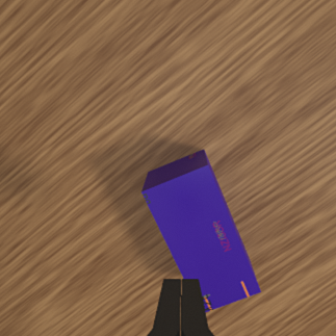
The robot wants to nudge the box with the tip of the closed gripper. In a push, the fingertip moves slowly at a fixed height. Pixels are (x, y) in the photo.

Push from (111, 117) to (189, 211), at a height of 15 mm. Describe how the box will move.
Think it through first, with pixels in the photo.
In the photo, it goes mostly down.
The center of mass is at (202, 229).
The push's line passes through the center of mass.
Pushing down, through the center of mass, slides it with almost no turn.
Answer: It slides along with almost no turn.
